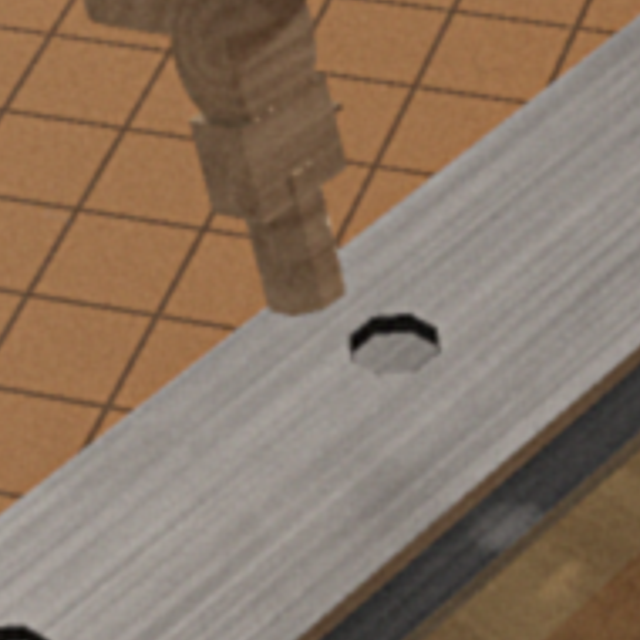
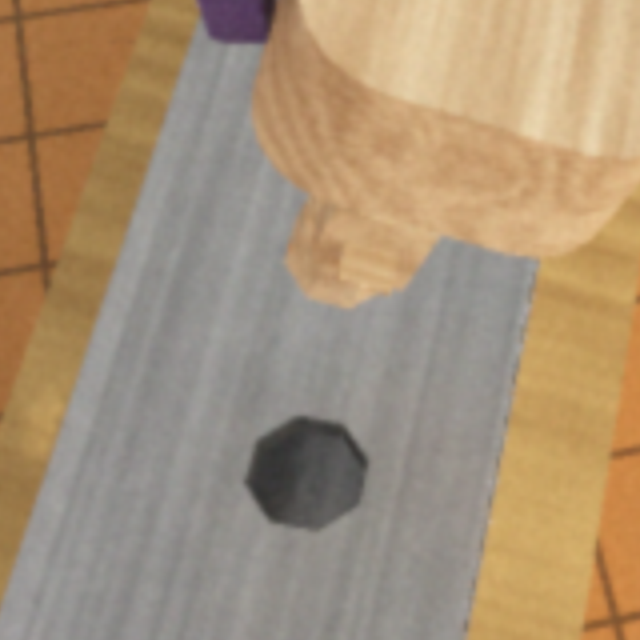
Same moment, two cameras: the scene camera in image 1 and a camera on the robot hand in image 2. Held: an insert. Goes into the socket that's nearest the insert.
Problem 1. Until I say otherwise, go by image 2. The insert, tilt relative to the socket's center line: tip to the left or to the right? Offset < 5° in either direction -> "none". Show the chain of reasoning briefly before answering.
Tip at (337, 258)
30 mm back along its center line: (433, 95)
If it were straight, that would be at (323, 37)
The difference has a component of 104.5 px to the right
At about 15.29 px/mm, that's 104.5 / 15.29 = 6.8 mm
Its rear end leans asin(6.8 / 30) = 13° that way, so its tip points to the left
Answer: Left
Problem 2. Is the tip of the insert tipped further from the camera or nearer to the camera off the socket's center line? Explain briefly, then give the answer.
Tip at (337, 258)
30 mm back along its center line: (433, 95)
If it were straight, that would be at (323, 37)
The difference has a component of 57.3 px nearer to the camera
At about 12.57 px/mm, that's 57.3 / 12.57 = 4.6 mm
Its rear end leans asin(4.6 / 30) = 9° that way, so its tip points further from the camera
Answer: Further
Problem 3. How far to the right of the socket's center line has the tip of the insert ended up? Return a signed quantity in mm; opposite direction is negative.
3.9
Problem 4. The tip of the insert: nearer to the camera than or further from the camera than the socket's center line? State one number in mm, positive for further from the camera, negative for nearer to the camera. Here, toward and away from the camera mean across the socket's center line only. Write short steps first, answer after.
Image 2: tip at (337, 258), socket at (307, 472)
Image 1: tip at (306, 296), socket at (394, 343)
Let g be the gap along the axis, d the offset away from image 2's camera, and s the offset to the right in image 2
s ≈ 3.9 mm
In image 2 it looks 16.1 mm out along the axis: 0.39 g + 0.92 d - 0.03 s = 16.1
In image 1 it looks 5.4 mm out along the axis: 0.75 g - 0.59 d + 0.29 s = 5.4
Solving: g = 14.7 mm, d = 11.4 mm
Answer: 11.4
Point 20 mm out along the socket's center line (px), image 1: (382, 196)
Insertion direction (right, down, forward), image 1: [0.07, 0.77, 0.64]
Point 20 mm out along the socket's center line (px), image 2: (294, 364)
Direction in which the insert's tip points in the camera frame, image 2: [-0.28, 0.43, 0.86]
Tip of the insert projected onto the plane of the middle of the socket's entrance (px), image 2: (342, 342)
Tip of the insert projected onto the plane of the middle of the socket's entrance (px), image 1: (317, 404)
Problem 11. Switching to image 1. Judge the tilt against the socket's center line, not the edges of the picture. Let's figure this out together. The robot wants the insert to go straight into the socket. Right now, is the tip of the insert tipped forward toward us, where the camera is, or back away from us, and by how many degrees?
Forward toward us, 14 degrees.
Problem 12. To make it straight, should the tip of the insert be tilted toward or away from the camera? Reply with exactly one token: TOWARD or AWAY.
AWAY
